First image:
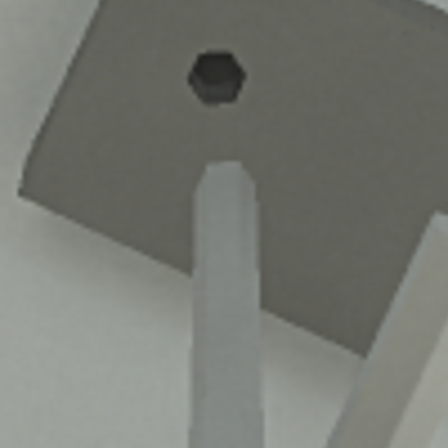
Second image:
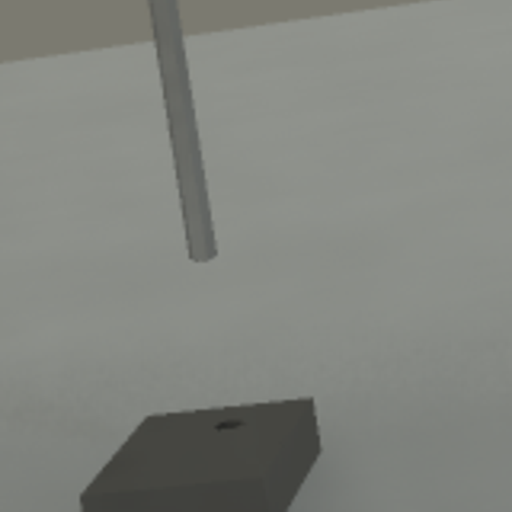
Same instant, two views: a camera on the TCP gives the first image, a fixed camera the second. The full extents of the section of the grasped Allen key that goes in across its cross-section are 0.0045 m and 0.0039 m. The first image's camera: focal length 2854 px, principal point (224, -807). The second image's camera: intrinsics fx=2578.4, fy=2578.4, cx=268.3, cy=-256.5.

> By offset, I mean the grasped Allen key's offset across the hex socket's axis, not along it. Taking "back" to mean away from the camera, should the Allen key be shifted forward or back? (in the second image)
back
